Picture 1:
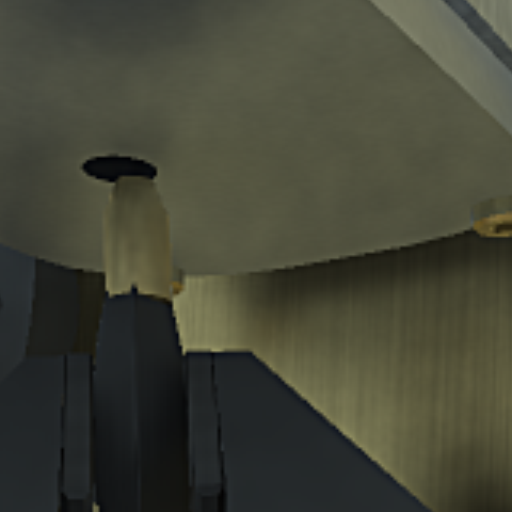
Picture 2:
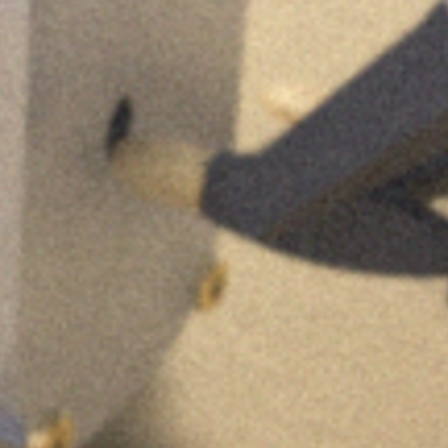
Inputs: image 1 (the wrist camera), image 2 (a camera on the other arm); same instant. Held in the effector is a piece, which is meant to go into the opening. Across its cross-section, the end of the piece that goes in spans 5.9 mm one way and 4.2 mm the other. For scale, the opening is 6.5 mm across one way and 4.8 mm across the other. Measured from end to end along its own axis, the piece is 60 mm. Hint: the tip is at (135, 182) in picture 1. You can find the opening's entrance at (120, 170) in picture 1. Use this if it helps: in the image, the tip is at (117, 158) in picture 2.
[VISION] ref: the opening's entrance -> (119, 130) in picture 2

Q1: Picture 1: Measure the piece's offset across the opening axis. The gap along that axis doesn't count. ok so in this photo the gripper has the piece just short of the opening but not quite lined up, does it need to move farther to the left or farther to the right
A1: farther to the left

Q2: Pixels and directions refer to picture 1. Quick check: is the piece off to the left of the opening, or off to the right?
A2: It's off to the right.

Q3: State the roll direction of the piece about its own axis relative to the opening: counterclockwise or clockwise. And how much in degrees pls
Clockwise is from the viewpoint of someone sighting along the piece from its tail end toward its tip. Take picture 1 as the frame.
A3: Counterclockwise, 1°
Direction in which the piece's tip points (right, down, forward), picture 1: [-0.03, -0.92, 0.40]
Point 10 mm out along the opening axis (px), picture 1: (123, 308)
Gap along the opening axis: 0.2 mm
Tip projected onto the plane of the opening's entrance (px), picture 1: (135, 180)

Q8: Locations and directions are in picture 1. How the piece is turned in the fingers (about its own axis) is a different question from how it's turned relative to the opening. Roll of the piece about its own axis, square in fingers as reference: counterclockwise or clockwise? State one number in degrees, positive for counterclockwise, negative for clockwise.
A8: 30
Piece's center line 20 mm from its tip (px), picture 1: (144, 461)

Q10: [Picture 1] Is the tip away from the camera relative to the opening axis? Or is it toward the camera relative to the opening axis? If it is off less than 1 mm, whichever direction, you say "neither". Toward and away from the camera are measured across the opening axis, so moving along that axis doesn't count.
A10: Away

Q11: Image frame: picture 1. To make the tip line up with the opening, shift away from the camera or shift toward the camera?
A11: Toward
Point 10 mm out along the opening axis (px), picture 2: (225, 158)
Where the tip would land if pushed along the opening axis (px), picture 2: (116, 158)
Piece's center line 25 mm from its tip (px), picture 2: (389, 234)

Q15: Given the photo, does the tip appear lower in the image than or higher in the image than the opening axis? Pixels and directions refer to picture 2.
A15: Lower

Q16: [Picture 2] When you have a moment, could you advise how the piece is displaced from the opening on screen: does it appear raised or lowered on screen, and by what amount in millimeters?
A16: Lowered, 2.4 mm
